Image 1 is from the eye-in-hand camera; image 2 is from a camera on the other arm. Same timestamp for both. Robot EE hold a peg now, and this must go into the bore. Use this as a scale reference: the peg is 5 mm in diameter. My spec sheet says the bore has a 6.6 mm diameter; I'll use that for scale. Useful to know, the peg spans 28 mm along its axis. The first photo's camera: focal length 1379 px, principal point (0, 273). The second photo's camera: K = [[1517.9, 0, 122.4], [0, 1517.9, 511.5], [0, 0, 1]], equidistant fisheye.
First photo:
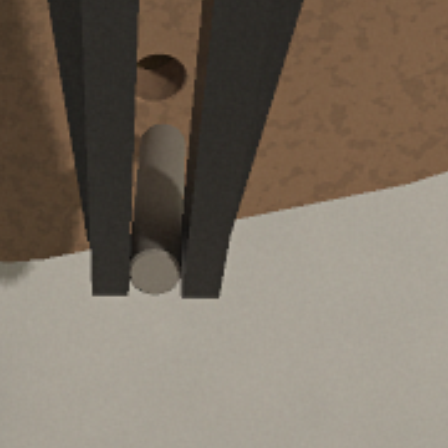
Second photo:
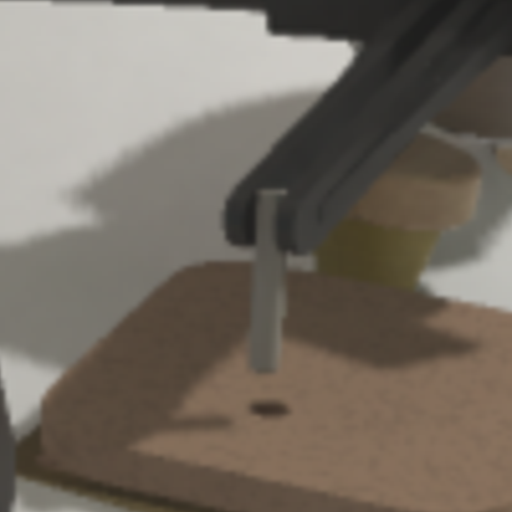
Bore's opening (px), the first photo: (156, 79)
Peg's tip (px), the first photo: (162, 143)
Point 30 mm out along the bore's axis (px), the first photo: (189, 258)
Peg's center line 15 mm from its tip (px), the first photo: (158, 206)
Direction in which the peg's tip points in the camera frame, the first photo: [0.13, -0.52, 0.85]
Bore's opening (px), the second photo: (268, 408)
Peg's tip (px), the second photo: (263, 371)
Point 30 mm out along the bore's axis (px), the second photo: (286, 229)
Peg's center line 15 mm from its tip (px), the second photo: (269, 275)
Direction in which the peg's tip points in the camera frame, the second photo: [-0.05, 0.97, 0.24]
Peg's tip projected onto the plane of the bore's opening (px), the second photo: (258, 414)
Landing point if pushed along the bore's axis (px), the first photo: (155, 102)
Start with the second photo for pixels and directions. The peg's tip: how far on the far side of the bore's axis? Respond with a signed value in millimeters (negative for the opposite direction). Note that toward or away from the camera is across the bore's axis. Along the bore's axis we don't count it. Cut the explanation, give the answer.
-3.0
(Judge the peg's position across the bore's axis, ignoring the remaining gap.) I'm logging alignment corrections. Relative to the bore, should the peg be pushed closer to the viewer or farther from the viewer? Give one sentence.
It should be pushed farther from the viewer.
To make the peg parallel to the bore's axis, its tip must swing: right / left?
Left
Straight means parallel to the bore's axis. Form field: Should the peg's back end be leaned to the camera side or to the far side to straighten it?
The back end should be leaned 15° to the camera side.
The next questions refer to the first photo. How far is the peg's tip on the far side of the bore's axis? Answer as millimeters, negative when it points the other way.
3.2
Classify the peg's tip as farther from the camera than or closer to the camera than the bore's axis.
Farther
